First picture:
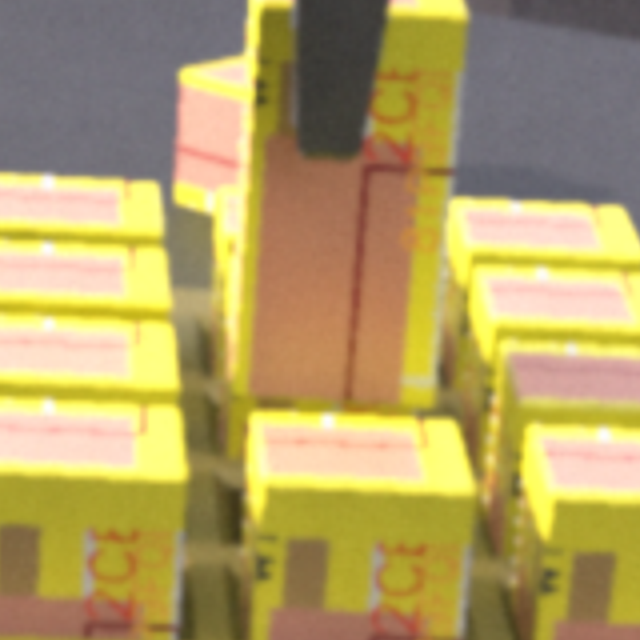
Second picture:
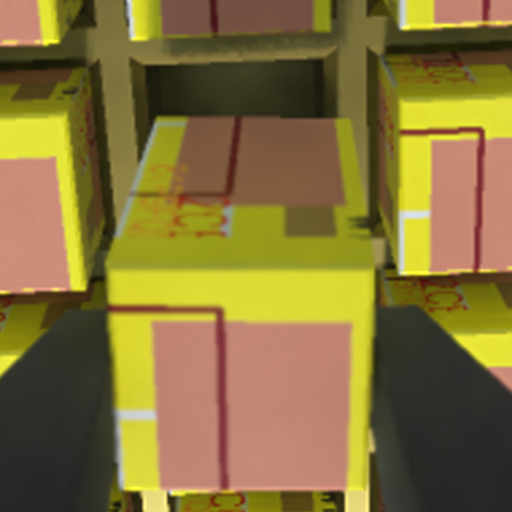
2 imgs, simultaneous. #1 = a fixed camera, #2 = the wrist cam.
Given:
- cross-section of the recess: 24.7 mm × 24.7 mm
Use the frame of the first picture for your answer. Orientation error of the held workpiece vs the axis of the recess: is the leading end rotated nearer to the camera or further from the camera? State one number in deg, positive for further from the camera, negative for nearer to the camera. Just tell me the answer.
-2
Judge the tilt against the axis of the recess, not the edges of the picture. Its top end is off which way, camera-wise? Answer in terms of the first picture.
Away from the camera.
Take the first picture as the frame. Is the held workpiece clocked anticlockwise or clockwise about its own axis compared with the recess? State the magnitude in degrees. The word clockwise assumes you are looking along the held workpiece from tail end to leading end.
clockwise, 2°
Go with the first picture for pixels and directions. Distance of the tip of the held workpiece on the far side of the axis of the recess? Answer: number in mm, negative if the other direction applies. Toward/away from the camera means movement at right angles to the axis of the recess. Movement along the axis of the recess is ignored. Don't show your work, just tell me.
-2.0
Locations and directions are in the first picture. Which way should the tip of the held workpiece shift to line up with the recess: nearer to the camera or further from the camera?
further
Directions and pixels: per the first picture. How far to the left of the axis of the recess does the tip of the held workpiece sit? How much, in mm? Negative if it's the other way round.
1.6
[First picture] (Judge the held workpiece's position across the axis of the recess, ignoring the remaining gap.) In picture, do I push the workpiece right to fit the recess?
Yes
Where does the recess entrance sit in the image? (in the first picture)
(331,510)
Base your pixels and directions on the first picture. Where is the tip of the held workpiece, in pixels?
(328,376)
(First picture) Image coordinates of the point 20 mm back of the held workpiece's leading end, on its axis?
(341,211)
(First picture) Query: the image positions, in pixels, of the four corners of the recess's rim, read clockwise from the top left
(227,472), (422,481), (439,550), (235,541)
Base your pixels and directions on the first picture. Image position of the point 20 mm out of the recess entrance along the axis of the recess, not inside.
(343,353)
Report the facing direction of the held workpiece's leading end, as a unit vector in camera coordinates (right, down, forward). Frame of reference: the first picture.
[-0.06, 0.90, 0.43]
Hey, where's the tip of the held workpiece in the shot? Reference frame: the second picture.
(254,207)
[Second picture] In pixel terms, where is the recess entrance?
(238,151)
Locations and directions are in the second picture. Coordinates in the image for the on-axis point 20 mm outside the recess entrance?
(238,200)
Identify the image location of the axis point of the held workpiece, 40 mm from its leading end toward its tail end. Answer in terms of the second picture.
(243,353)
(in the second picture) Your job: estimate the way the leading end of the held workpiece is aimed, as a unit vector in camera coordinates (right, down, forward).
[0.00, -0.40, 0.92]
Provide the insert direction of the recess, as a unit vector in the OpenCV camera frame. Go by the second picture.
[-0.03, -0.40, 0.92]
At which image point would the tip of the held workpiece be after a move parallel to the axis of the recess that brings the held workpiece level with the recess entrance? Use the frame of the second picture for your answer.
(252,162)
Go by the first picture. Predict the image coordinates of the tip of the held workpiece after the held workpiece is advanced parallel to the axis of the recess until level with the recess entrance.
(317,515)
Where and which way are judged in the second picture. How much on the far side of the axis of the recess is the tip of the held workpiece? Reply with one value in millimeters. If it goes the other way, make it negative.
1.7
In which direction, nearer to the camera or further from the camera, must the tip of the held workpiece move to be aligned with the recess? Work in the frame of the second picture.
nearer
